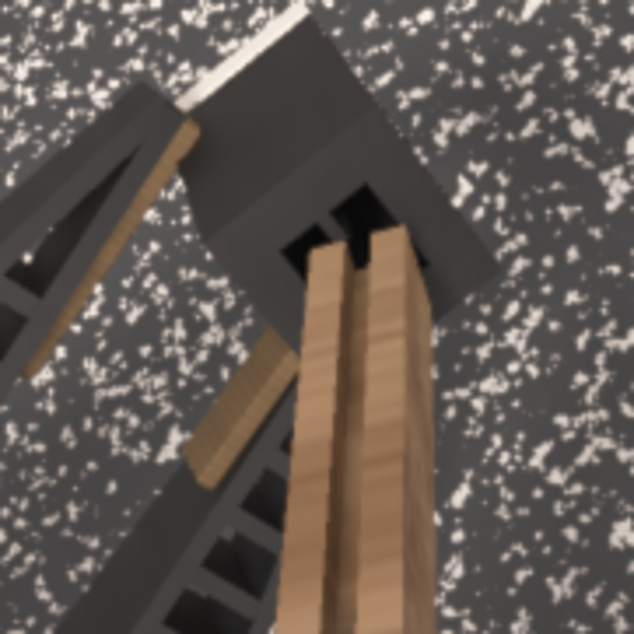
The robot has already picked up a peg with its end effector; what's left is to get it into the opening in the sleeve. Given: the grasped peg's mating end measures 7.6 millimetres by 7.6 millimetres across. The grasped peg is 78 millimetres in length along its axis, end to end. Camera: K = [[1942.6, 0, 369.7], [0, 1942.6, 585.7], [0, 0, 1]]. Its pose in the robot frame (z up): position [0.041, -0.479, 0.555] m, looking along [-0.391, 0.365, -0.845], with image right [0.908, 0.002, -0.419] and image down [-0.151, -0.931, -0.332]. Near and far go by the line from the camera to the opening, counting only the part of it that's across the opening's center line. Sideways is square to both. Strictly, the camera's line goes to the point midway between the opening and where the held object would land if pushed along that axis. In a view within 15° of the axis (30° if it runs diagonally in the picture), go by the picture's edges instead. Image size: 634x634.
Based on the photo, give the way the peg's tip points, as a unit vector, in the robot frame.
[-0.21, 0.84, -0.50]

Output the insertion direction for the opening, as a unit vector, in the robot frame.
[-0.43, 0.75, -0.51]

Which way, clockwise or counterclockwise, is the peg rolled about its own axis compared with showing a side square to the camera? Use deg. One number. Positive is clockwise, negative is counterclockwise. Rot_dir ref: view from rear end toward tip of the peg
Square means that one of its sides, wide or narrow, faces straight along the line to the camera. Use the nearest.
-18

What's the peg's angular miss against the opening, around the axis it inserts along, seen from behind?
20 degrees clockwise

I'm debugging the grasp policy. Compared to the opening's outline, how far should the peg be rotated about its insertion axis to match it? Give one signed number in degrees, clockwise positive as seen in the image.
-20°

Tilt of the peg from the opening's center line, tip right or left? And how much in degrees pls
14° right

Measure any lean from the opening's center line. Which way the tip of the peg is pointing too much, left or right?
It points too much to the right.

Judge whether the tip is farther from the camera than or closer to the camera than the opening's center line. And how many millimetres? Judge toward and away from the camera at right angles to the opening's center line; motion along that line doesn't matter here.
2 mm farther
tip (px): (371, 280)
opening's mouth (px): (355, 257)
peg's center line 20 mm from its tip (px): (367, 411)
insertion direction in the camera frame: [-0.18, -0.46, 0.87]
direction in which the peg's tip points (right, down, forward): [0.02, -0.59, 0.81]
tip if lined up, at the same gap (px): (358, 262)
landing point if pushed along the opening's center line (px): (369, 275)
